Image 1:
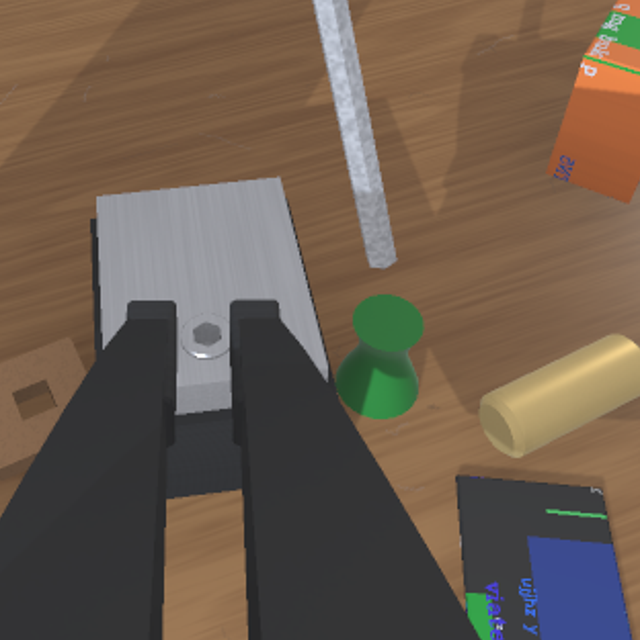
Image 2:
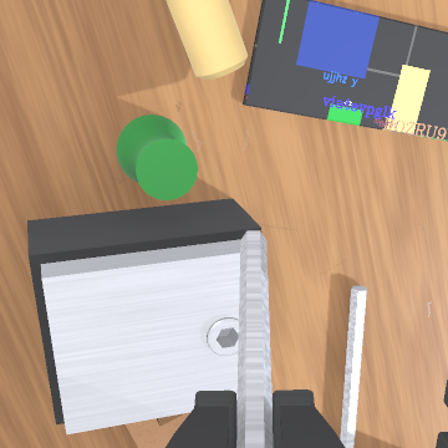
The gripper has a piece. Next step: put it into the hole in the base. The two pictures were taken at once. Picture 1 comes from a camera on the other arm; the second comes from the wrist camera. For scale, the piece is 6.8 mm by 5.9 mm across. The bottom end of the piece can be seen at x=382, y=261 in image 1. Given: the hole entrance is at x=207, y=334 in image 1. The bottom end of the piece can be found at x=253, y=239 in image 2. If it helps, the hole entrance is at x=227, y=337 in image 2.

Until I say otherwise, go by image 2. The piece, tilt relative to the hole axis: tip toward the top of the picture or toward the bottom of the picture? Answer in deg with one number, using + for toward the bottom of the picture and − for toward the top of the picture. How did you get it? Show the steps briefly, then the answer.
Tip at x=253, y=239
50 mm back along its center line: x=254, y=361
If it were straight, that would be at x=321, y=315
The difference has a component of 44.4 px toward the bottom of the picture
At about 4.39 px/mm, that's 44.4 / 4.39 = 10.1 mm
Its rear end leans asin(10.1 / 50) = 12° that way, so its tip points toward the top of the picture
Answer: -12
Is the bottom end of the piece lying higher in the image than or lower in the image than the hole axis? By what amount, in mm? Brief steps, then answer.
Tip at x=253, y=239, hole at x=227, y=337
Gap along the axis ≈ 23.5 mm
Pushed straight in, it lands at x=231, y=214
Its miss has a component of 122.3 px toward the top of the picture
Scale that way ≈ 3.11 px/mm
Offset = 122.3 / 3.11 = 39.3 mm
Answer: Higher, 39.3 mm
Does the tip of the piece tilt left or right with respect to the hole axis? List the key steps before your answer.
Tip at x=253, y=239
50 mm back along its center line: x=254, y=361
If it were straight, that would be at x=321, y=315
The difference has a component of 62.3 px left
At about 4.67 px/mm, that's 62.3 / 4.67 = 13.3 mm
Its rear end leans asin(13.3 / 50) = 15° that way, so its tip points right
Answer: Right
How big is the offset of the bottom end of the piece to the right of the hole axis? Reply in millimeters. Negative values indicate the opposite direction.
1.9
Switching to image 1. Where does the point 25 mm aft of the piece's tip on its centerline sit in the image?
x=362, y=165
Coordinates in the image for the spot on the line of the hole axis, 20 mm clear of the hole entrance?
x=204, y=280
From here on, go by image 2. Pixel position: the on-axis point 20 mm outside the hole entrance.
x=244, y=367
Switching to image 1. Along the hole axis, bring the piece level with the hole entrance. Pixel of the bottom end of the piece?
x=371, y=325
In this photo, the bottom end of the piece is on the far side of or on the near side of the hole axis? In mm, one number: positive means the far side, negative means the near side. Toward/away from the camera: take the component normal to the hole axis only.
5.9
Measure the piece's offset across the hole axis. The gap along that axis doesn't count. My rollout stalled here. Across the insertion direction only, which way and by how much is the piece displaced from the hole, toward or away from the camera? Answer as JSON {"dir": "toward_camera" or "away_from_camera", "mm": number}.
{"dir": "away_from_camera", "mm": 5.9}
